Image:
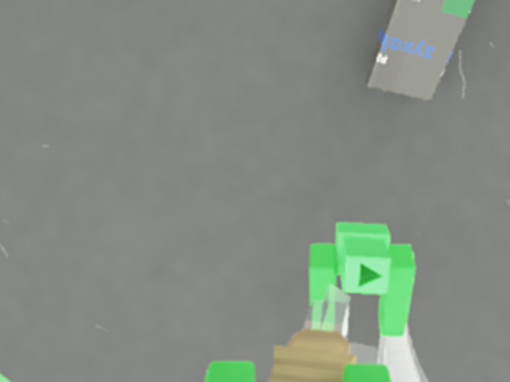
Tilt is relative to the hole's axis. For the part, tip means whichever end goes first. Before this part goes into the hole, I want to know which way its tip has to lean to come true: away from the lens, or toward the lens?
Toward the lens
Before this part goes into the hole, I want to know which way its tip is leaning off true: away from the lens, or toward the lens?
Away from the lens
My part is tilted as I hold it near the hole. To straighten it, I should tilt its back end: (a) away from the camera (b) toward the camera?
a
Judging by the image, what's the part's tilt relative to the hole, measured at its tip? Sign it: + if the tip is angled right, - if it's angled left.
9°
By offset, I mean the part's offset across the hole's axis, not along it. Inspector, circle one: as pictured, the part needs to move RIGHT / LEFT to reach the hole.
Right
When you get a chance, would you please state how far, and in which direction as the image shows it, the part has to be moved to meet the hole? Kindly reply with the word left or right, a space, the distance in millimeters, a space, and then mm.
right 9 mm
